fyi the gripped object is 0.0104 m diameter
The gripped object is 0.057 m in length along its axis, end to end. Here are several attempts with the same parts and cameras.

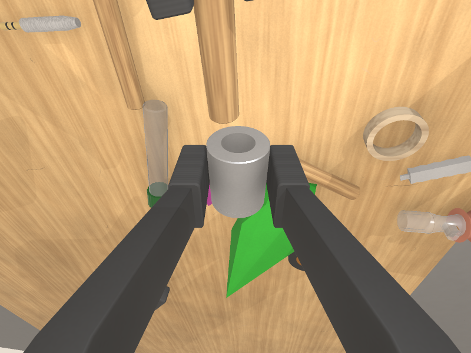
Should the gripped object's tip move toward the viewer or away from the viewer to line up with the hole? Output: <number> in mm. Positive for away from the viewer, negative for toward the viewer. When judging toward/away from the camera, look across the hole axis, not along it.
0
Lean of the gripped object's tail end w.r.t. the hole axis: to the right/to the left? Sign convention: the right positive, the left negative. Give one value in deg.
-3
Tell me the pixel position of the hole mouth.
[238, 142]

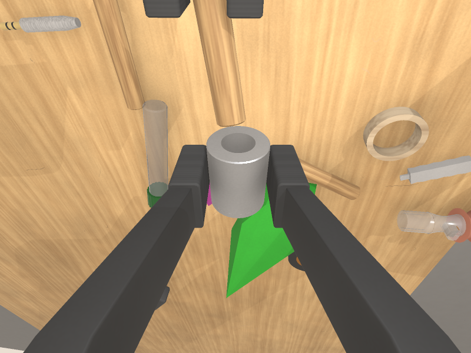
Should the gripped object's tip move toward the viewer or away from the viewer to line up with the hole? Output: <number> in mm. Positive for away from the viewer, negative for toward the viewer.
0
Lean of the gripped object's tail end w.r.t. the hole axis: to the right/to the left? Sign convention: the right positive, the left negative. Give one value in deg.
-9
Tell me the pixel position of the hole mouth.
[238, 142]

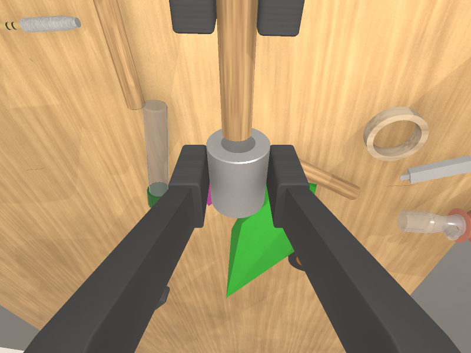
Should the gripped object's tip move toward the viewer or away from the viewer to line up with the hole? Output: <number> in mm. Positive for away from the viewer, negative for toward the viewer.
+3
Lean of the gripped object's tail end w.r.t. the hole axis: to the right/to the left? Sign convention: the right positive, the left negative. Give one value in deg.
0
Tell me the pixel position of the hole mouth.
[238, 142]

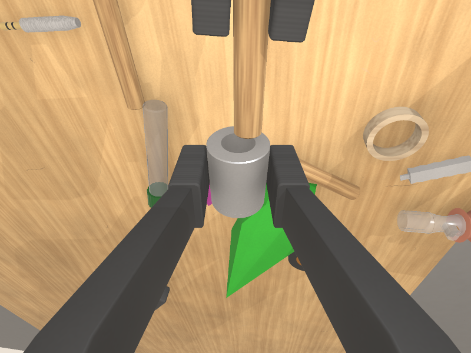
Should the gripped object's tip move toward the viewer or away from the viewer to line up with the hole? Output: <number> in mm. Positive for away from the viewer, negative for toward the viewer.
-2
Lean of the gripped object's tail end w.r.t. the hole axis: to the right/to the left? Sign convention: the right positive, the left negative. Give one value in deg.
0
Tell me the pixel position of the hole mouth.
[238, 142]

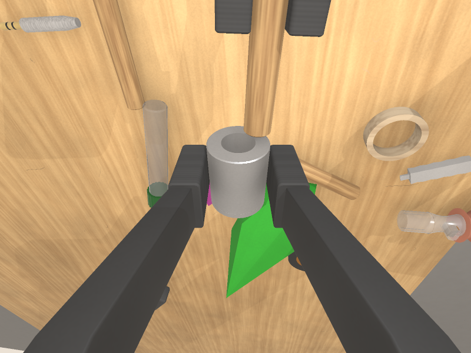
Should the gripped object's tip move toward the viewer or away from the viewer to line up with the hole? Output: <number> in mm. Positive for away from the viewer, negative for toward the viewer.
-5
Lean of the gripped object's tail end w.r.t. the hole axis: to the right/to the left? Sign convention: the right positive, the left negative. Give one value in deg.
+2
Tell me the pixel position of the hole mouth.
[238, 142]

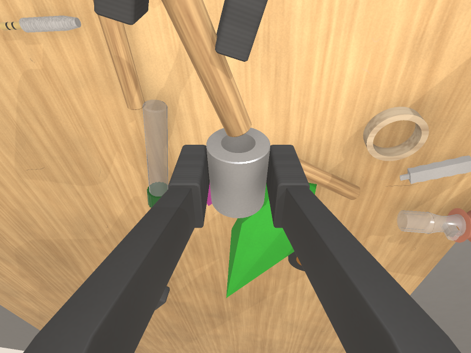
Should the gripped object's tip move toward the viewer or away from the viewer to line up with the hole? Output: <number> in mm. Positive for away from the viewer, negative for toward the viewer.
-6
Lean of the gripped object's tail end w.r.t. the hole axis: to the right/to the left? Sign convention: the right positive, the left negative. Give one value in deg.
-21
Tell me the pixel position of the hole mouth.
[238, 142]

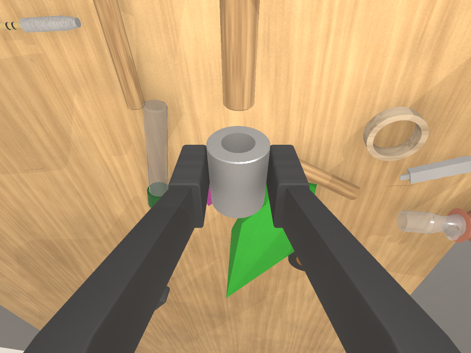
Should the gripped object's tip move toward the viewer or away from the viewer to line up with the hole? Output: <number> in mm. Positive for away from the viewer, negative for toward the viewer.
0
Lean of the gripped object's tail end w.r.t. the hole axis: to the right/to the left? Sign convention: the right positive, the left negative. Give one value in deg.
0
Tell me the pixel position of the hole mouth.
[238, 142]

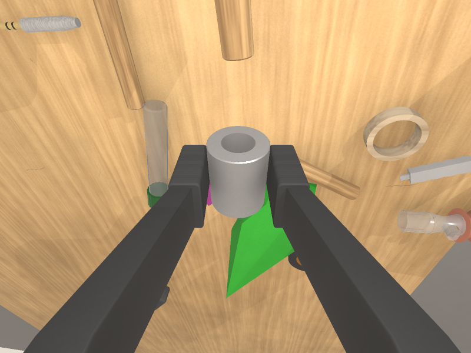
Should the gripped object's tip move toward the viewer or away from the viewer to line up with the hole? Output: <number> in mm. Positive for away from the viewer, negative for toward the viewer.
-8
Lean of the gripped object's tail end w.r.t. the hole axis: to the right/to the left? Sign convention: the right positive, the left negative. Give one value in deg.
-7
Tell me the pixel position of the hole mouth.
[238, 142]
